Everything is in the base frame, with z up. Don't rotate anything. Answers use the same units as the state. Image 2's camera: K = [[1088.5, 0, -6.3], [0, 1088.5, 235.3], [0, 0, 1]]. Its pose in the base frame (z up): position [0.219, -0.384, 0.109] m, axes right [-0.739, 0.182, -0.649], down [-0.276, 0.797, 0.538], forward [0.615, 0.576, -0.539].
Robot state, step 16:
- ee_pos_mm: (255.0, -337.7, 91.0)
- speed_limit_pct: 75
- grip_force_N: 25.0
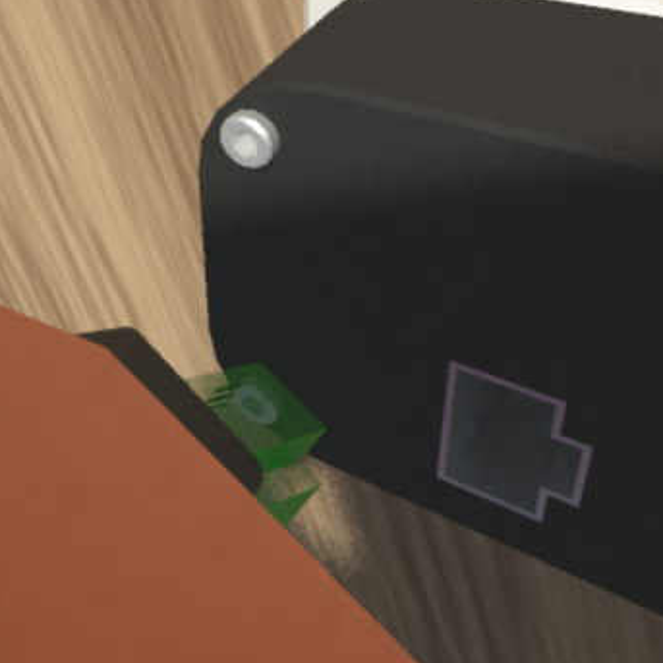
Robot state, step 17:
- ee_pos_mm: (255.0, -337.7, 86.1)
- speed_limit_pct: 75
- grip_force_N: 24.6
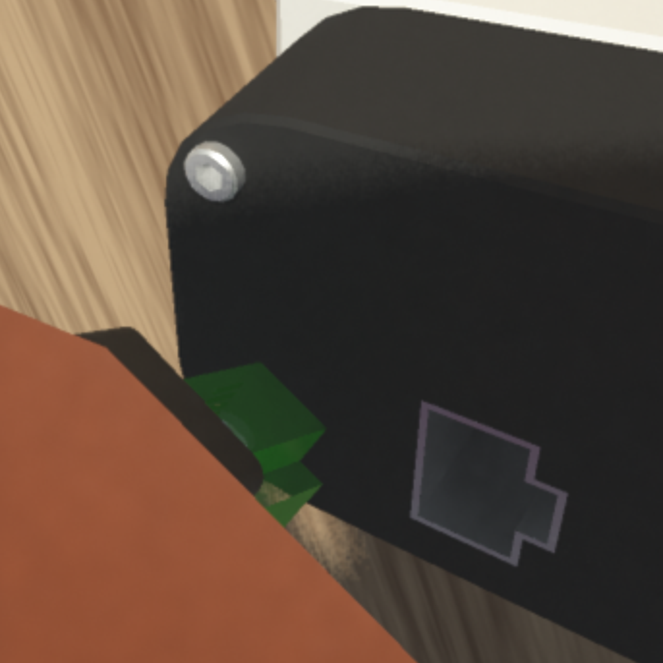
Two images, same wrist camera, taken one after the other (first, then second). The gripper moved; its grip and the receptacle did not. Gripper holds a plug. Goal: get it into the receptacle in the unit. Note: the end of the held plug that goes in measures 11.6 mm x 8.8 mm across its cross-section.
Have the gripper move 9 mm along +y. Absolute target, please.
(255.0, -328.7, 86.1)
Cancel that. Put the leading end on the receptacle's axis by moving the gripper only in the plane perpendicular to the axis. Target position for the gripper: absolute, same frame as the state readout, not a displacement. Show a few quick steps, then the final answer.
Now at (255.0, -337.7, 86.1)
Move by (-12.7, 4.9, 0.0)
x: 255.0 - 12.7 = 242.3
y: -337.7 + 4.9 = -332.8
z: 86.1 + 0.0 = 86.1
Final answer: (242.3, -332.8, 86.1)
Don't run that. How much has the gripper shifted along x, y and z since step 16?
(0.0, 0.0, -4.9)
